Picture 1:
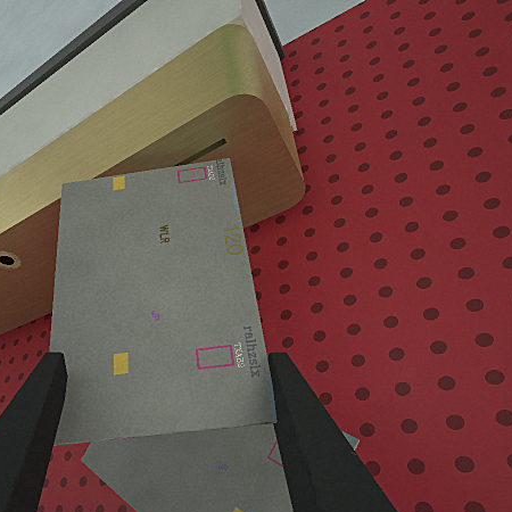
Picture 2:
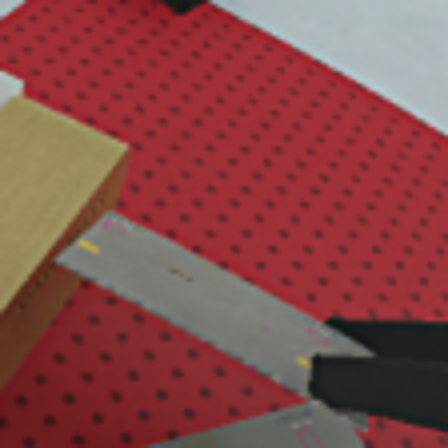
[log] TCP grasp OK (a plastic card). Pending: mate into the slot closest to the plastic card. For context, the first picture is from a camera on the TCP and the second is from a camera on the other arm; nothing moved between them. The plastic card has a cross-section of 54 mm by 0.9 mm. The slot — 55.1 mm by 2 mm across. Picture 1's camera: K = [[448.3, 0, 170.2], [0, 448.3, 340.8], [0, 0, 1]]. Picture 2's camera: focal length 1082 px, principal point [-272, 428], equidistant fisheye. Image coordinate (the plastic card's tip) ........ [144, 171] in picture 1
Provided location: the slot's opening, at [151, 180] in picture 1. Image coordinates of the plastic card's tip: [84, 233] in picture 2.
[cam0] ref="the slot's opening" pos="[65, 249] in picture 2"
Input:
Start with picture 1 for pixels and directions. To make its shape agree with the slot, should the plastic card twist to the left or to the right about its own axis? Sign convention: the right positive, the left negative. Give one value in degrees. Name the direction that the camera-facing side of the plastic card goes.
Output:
-25
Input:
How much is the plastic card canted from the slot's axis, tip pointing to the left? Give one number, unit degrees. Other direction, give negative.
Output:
2
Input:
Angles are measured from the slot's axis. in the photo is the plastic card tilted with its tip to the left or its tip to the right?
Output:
left
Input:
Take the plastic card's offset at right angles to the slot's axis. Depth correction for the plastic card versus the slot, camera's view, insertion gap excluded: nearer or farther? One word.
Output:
farther
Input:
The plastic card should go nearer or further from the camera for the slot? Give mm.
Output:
Further, 6.4 mm.
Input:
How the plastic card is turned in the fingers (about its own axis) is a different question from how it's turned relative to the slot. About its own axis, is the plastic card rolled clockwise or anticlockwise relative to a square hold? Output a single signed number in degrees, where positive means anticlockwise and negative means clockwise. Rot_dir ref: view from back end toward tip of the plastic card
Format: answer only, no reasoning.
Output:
8
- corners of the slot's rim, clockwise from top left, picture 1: [88, 212], [222, 138], [225, 143], [92, 216]
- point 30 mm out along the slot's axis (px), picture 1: [151, 250]
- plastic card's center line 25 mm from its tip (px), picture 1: [147, 230]
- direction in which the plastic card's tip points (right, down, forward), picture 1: [-0.06, -0.87, 0.48]
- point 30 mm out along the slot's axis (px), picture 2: [164, 301]
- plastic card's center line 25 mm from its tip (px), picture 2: [168, 277]
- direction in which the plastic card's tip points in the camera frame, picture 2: [-0.81, -0.48, 0.34]
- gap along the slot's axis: 3.3 mm
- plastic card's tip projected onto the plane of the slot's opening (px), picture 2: [73, 228]
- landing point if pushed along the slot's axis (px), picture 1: [144, 164]
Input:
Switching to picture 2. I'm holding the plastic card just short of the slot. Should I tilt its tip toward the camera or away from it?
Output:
Away from the camera.
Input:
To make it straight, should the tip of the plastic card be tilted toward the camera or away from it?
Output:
The tip should be tilted 2° away from the camera.
